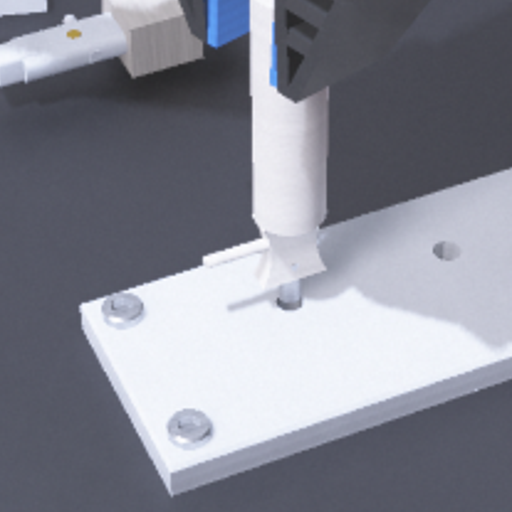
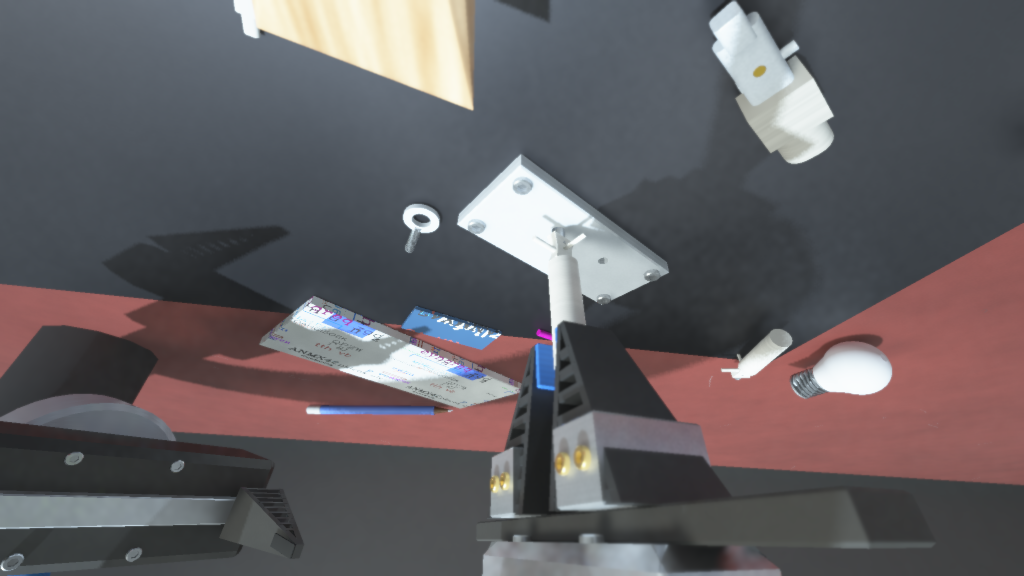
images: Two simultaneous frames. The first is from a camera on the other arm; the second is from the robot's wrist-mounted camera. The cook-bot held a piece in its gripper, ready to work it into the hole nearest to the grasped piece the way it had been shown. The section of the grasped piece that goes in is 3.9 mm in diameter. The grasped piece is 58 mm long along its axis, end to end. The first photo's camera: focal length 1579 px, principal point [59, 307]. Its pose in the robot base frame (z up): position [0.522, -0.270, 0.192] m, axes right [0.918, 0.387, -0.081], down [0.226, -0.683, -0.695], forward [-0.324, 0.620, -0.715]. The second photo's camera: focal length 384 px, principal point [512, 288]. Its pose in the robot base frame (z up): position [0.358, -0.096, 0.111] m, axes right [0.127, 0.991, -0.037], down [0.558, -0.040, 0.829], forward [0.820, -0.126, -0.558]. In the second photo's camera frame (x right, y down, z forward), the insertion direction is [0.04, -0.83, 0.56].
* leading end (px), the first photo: [289, 295]
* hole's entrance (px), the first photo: [289, 301]
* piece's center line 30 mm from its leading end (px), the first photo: [289, 150]
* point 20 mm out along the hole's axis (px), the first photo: [292, 211]
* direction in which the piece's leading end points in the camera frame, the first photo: [0.10, 0.73, 0.68]
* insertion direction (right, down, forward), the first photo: [0.08, 0.69, 0.71]
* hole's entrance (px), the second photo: [556, 230]
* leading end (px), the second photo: [559, 230]
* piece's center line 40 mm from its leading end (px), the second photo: [567, 316]
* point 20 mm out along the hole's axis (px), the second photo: [558, 271]
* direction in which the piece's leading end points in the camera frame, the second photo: [0.01, -0.81, 0.59]
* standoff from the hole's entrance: 0.2 mm
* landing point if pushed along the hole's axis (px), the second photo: [559, 229]
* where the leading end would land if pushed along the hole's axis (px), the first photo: [289, 296]
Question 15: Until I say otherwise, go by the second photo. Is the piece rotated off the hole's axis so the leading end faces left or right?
left
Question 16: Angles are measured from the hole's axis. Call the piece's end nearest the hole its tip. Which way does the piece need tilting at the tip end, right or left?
Right
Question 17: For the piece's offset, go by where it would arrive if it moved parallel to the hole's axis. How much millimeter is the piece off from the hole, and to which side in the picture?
1.2 mm to the right
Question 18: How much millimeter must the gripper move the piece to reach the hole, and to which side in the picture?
1.2 mm to the left
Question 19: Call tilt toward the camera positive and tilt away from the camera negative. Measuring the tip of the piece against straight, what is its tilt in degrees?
-2°
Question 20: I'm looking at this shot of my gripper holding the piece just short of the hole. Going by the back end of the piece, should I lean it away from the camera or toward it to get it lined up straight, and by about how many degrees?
Away from the camera, 2°
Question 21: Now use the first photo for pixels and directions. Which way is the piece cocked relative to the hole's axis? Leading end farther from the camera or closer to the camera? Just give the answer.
closer
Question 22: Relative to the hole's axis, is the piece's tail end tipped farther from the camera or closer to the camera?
farther
